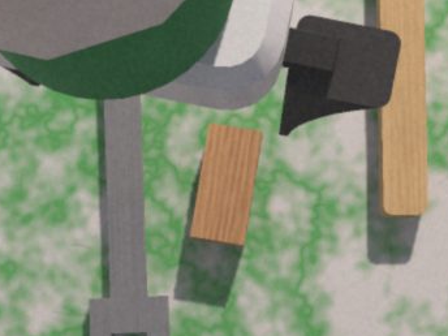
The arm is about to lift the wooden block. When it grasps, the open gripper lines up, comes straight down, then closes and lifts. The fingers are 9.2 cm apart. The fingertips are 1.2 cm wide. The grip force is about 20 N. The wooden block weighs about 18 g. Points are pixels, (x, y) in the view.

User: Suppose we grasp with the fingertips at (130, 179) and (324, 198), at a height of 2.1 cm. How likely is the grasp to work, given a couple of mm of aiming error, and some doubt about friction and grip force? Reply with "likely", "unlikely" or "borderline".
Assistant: borderline
